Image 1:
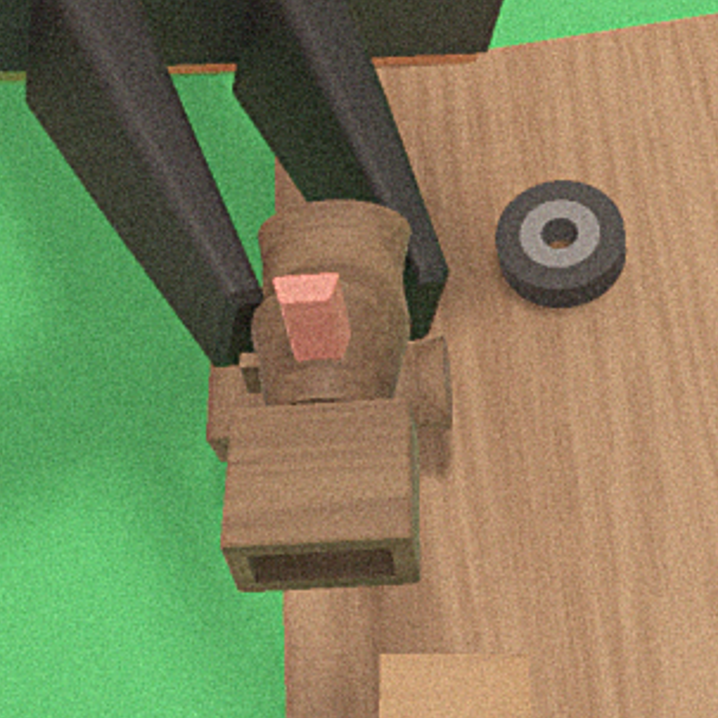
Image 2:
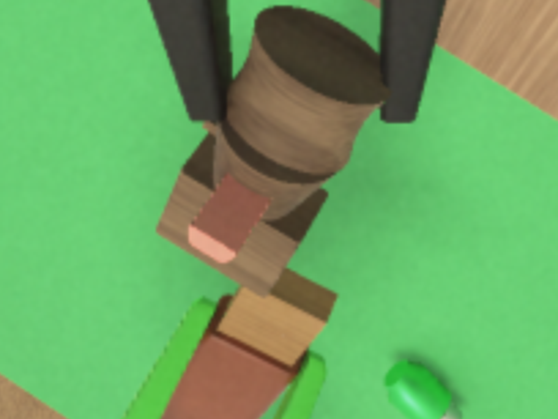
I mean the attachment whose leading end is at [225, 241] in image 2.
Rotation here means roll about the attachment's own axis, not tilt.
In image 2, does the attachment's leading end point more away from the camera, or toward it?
Away
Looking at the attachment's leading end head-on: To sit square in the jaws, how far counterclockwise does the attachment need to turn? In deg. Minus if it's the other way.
-23
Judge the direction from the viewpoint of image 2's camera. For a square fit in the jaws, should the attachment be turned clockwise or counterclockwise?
Counterclockwise
